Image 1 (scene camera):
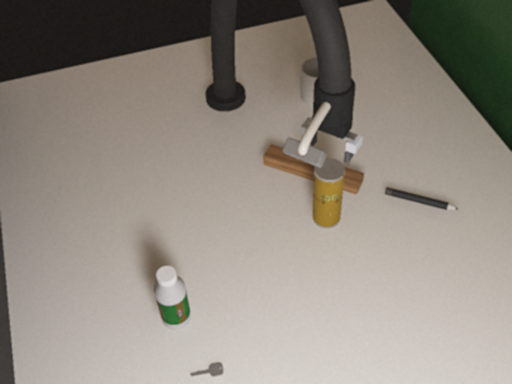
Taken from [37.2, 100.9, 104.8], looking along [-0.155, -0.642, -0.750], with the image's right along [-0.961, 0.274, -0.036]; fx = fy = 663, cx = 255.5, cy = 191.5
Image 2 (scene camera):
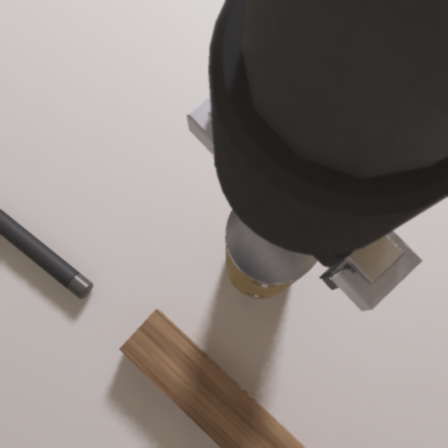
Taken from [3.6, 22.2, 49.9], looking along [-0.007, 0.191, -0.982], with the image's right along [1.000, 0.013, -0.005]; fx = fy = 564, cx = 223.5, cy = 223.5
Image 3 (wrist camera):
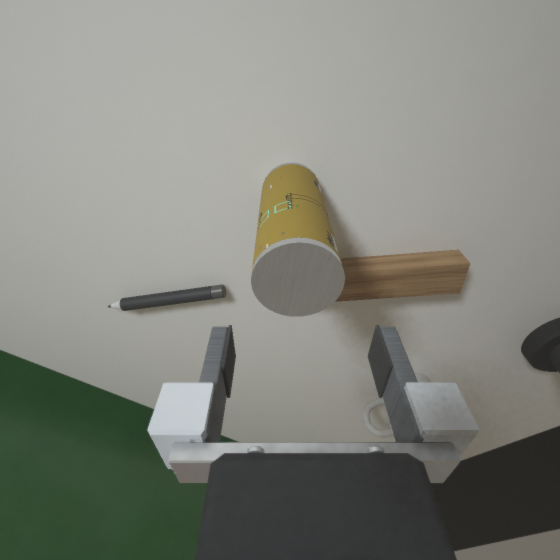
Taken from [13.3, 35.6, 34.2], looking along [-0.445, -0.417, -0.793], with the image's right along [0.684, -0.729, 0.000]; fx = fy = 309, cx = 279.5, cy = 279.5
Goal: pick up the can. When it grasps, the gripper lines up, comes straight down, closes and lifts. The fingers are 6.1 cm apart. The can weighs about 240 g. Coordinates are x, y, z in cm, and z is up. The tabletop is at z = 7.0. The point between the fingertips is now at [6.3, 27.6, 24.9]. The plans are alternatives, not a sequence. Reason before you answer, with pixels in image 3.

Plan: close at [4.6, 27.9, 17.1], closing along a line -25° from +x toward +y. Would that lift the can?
Open fingertips: [233, 275] and [318, 247]
Their height above the table: 10.1 cm
Way in: a finger hits the can at [319, 263].
Answer: No

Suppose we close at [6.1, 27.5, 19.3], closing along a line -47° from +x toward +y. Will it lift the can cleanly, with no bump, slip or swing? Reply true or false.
Open fingertips: [245, 271] and [348, 271]
Their height above the table: 12.3 cm
Way in: clear.
The fingers overlap it by 1.1 cm from their tips.
Width at the pads: 5.2 cm
Once gripped, the pads press on it head-on.
Weight: about 240 g
Center of mass: [293, 227], 0.1 cm horizontally from the middle of where it's gripped
The pads can hold that.
Answer: true
